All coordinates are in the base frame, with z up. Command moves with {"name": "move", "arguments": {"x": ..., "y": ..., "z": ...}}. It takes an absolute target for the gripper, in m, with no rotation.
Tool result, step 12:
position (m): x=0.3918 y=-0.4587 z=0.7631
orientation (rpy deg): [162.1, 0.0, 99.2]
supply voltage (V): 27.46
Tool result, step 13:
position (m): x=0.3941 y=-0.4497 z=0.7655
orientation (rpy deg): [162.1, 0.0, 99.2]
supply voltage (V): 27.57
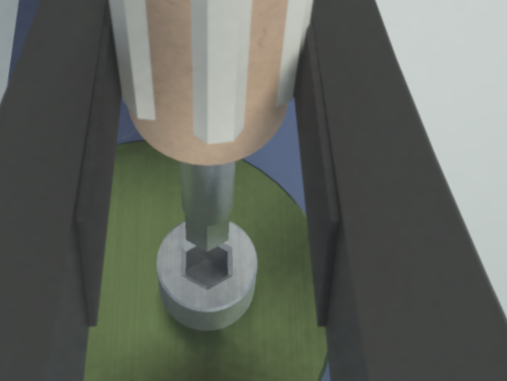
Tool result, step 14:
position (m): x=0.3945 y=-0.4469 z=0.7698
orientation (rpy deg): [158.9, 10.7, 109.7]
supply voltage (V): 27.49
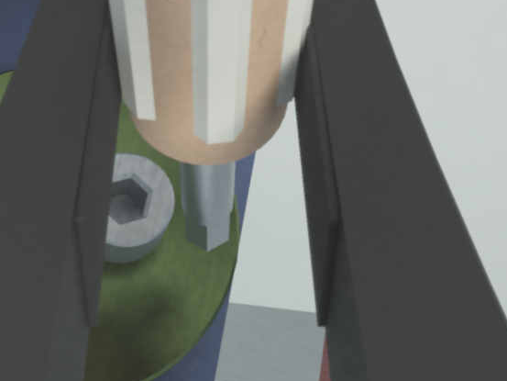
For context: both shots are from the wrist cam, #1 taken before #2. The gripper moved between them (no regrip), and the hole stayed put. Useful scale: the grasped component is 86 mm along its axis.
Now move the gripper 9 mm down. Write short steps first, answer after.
Now at x=0.3945 y=-0.4469 z=0.7698
Move by x=0.0000 y=0.0000 z=-0.0090
x: 0.3945 + 0.0000 = 0.3945
y: -0.4469 + 0.0000 = -0.4469
z: 0.7698 - 0.0090 = 0.7608
Answer: {"name": "move", "arguments": {"x": 0.3945, "y": -0.4469, "z": 0.7608}}
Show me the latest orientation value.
[158.9, 10.7, 109.7]
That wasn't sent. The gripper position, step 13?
x=0.3941 y=-0.4497 z=0.7655
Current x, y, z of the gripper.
x=0.3945 y=-0.4469 z=0.7698
